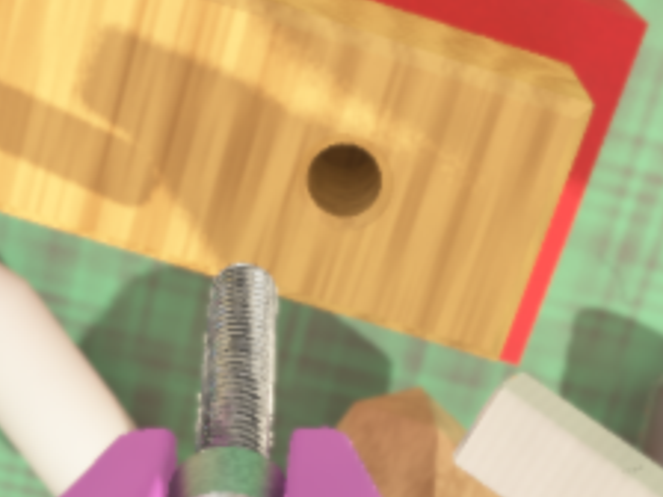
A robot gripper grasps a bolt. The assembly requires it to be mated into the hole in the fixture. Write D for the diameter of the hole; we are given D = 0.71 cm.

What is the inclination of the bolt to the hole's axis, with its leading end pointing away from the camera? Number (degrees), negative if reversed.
-14.4

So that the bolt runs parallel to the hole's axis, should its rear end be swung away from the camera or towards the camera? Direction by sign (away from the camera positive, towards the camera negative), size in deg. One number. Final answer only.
-14.4

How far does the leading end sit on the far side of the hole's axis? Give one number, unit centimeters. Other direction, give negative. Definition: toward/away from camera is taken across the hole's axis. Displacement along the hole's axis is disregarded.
0.83

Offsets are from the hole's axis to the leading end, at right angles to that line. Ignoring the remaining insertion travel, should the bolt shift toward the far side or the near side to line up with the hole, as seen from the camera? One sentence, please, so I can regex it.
It should shift toward the near side.

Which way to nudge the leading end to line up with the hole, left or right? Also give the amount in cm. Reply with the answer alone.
right, 0.78 cm

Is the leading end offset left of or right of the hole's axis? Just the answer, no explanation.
left

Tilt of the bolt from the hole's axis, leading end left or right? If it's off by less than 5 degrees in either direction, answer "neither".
neither
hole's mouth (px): (344, 183)
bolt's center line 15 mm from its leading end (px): (237, 387)
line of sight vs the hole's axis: 14.2 degrees
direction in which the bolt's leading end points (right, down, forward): [0.00, -0.64, 0.77]
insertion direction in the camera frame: [0.01, -0.42, 0.91]

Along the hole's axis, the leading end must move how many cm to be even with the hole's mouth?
Hard to tell when looking along the axis: about 0.10 to 1.70 cm. A side view would settle it.
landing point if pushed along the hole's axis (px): (250, 257)
